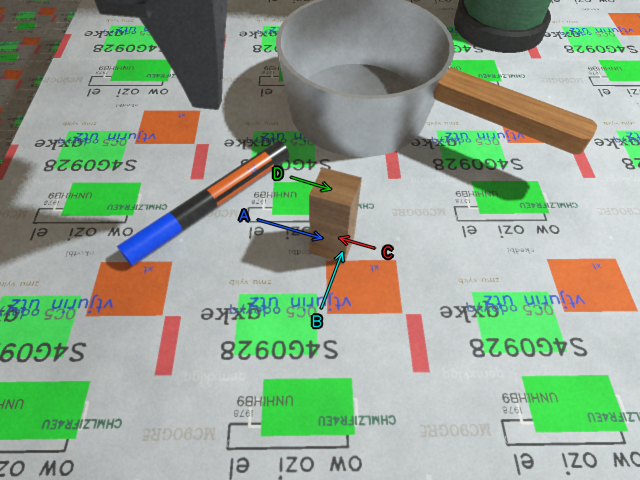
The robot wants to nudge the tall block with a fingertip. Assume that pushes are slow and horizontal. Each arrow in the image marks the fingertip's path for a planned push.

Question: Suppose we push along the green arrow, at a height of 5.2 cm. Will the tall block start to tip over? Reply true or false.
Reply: true
